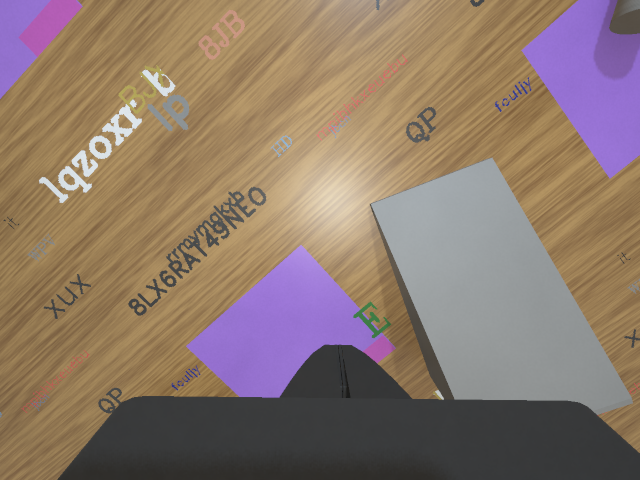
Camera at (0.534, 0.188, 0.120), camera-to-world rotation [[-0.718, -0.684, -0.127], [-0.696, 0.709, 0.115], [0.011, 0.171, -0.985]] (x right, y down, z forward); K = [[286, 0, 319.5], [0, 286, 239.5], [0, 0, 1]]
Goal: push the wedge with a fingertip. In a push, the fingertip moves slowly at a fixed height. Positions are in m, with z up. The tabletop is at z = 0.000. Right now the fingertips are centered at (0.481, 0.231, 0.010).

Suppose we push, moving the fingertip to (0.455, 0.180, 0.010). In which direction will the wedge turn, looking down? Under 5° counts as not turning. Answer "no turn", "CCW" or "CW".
no turn
